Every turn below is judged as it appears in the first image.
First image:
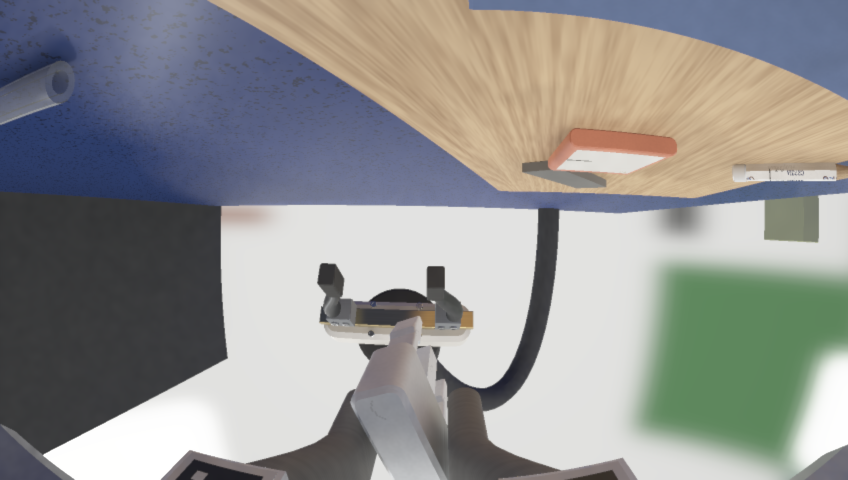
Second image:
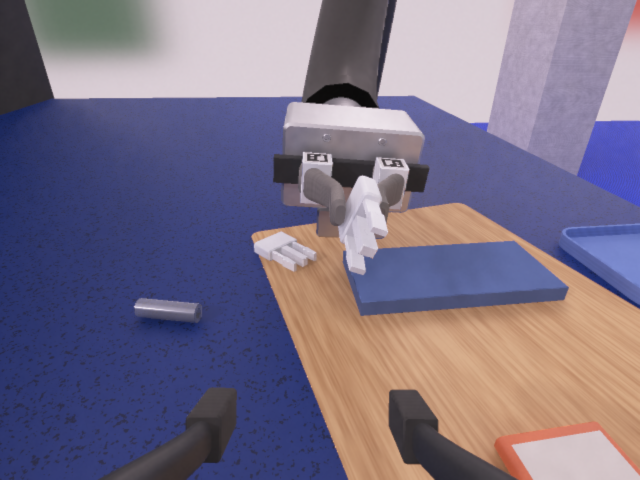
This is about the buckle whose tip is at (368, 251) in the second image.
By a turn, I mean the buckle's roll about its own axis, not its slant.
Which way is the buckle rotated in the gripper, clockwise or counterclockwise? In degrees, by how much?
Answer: 17° counterclockwise
